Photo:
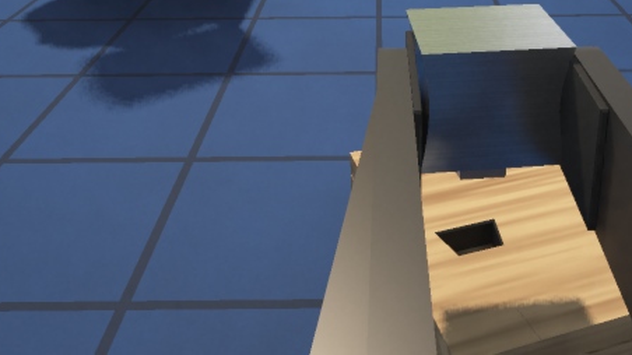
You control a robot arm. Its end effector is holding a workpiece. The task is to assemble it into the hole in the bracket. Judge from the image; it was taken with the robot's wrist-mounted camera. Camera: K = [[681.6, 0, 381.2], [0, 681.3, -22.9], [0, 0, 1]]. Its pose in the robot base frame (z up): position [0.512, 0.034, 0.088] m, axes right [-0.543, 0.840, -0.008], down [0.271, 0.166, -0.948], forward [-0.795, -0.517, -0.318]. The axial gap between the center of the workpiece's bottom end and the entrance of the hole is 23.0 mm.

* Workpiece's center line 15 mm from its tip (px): [482, 96]
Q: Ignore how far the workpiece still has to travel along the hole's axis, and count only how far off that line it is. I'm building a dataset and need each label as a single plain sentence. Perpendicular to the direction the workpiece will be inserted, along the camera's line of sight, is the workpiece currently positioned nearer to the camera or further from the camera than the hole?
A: It is positioned nearer to the camera.
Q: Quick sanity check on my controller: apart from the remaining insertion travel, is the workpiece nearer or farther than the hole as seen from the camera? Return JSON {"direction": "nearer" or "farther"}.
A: {"direction": "nearer"}
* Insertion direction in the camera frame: [0.01, 0.95, 0.32]
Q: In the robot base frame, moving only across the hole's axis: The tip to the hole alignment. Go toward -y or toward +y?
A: -y
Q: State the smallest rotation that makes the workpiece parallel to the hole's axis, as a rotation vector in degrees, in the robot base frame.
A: [0, 0, 0]
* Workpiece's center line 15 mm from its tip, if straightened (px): [482, 96]
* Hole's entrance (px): [473, 237]
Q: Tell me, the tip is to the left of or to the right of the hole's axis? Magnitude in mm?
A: Right, 0.6 mm
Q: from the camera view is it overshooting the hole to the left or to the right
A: to the right
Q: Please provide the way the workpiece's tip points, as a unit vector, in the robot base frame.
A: [0.00, 0.00, -1.00]
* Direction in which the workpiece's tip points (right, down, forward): [0.01, 0.95, 0.32]
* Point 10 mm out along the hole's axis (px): [474, 197]
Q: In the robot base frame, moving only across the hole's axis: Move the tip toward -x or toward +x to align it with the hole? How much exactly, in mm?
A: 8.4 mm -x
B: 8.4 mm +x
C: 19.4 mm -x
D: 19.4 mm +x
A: A
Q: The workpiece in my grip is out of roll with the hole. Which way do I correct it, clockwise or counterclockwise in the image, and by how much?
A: Counterclockwise, by 13°.
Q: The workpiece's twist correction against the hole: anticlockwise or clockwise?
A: The twist correction is anticlockwise.
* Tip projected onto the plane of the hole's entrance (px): [474, 270]
